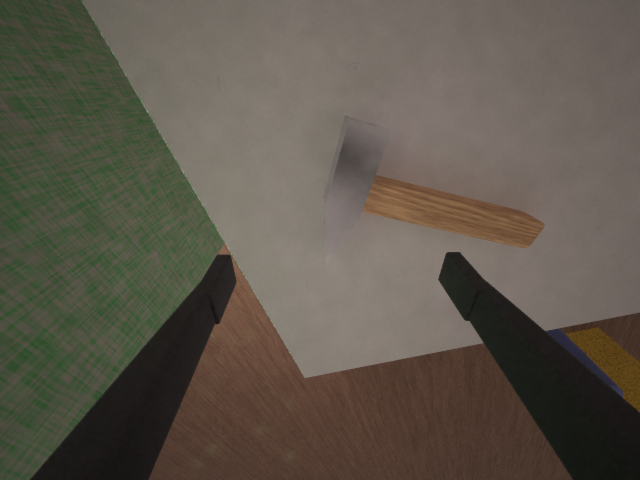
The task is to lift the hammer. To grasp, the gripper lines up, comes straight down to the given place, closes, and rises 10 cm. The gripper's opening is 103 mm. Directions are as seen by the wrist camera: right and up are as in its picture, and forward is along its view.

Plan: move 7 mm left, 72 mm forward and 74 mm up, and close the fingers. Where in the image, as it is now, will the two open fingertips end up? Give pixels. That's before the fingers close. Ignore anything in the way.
[256, 163] and [387, 162]

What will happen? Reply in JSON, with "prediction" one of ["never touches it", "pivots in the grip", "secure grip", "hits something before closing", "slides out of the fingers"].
{"prediction": "secure grip"}

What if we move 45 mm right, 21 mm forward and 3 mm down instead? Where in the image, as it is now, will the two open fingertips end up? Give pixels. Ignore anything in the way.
[325, 269] and [502, 267]

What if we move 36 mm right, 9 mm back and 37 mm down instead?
[305, 352] and [528, 349]
